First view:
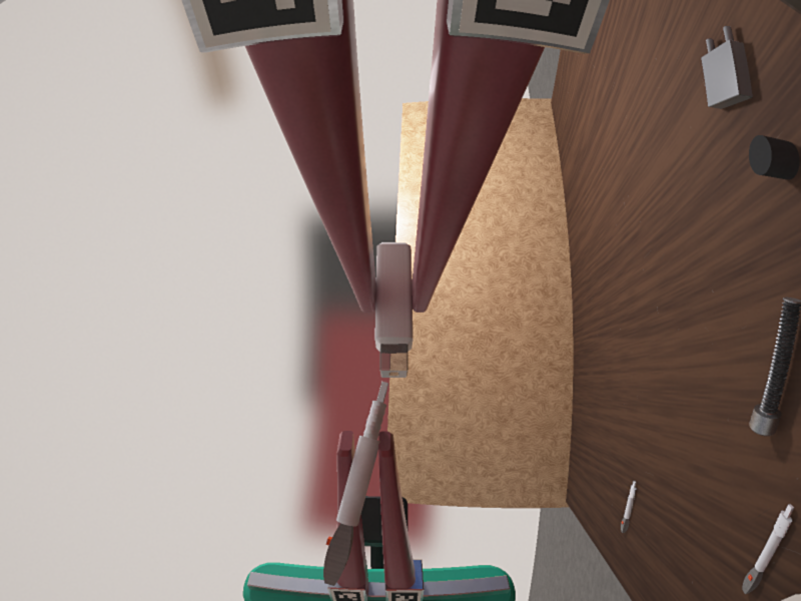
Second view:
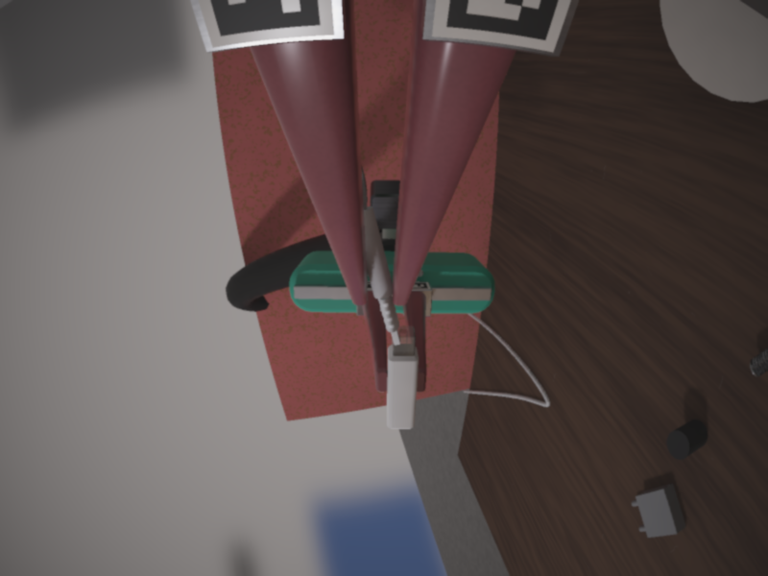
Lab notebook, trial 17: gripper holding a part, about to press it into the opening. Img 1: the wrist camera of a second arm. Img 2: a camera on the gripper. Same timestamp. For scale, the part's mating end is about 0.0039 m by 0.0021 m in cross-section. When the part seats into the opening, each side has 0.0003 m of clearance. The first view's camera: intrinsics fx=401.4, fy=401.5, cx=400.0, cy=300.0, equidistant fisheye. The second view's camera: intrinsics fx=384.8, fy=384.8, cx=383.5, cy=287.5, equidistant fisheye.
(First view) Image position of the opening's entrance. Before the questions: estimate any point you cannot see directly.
x=394, y=374

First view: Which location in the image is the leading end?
x=385, y=383

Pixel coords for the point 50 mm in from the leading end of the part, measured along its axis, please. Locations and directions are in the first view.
x=343, y=534

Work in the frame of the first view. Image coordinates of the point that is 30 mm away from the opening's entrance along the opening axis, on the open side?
x=394, y=477

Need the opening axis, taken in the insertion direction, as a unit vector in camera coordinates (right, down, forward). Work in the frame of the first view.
[-0.01, -0.92, 0.40]

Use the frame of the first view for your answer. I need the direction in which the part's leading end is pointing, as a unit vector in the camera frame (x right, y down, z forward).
[0.25, -0.90, 0.36]

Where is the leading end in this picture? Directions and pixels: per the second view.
x=397, y=342

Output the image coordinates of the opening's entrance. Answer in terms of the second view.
x=403, y=330

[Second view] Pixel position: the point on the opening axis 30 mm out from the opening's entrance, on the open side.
x=406, y=249

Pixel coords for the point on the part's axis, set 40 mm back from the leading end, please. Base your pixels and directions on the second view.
x=366, y=228

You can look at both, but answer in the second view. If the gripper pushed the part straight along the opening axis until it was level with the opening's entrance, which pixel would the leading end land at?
x=397, y=343

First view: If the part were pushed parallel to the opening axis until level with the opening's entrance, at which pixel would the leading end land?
x=385, y=381

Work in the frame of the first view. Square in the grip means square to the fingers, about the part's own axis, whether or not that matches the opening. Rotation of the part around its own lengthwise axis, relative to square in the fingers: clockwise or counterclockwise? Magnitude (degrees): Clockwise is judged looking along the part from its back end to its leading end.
Hard to tell from this view: probably between 24° clockwise and 15° counterclockwise. A closer look or another angle would help.

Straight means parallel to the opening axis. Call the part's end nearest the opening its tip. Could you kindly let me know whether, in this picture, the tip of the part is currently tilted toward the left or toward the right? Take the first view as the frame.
The tip is tilted toward the right.

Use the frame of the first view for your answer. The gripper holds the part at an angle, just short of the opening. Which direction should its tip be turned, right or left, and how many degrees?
Left, 15 degrees

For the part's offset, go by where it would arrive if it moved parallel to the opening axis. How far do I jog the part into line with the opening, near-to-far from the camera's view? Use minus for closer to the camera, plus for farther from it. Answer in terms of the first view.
-10.4 mm

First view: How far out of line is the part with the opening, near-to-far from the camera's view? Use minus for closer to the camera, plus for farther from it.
+10.4 mm

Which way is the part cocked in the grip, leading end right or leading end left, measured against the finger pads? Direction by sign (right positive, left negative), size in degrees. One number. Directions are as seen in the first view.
15

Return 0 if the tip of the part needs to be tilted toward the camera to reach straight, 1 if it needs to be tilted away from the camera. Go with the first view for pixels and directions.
1

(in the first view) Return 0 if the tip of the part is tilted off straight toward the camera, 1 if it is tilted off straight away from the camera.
0

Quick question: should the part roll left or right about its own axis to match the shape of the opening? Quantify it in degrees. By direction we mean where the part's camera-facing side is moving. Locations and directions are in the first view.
Unclear from this view: somewhere between 6° left and 32° right. A closer look or another angle would help.

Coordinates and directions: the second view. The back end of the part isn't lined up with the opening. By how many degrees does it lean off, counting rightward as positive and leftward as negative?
-15°

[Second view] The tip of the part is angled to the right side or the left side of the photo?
It is angled to the right side.
